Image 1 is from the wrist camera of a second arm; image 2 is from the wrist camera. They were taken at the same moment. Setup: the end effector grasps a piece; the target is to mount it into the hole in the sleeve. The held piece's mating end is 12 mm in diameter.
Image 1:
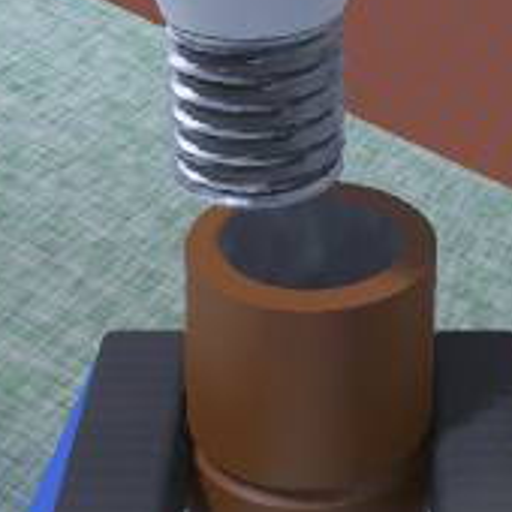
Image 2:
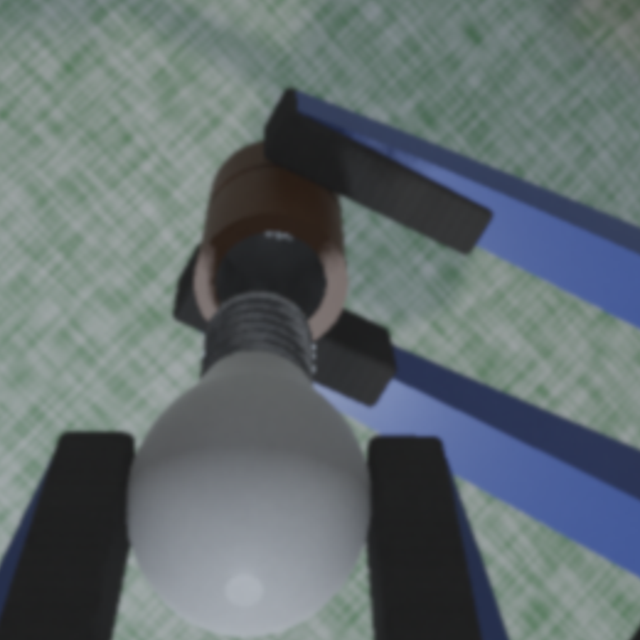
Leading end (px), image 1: (258, 169)
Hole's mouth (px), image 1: (311, 239)
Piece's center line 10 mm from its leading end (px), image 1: (254, 31)
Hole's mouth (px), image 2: (271, 283)
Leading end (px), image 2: (258, 336)
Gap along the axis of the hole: 6 mm
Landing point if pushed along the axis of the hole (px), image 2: (260, 311)
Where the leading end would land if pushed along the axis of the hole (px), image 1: (258, 243)

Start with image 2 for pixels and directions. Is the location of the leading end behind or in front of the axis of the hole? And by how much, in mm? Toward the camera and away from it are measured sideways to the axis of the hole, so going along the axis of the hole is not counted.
3 mm behind

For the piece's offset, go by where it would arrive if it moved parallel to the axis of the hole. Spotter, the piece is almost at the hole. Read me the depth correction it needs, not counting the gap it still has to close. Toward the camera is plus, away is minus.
+3 mm

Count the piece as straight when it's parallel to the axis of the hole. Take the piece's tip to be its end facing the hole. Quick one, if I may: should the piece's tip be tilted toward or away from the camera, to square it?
Away

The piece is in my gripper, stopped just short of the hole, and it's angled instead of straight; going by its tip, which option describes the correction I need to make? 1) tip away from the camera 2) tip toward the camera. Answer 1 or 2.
1

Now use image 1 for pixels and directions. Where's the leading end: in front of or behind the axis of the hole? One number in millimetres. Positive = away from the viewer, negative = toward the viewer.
0

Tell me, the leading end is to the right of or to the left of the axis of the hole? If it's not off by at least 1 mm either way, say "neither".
Left

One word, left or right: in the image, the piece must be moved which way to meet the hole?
right
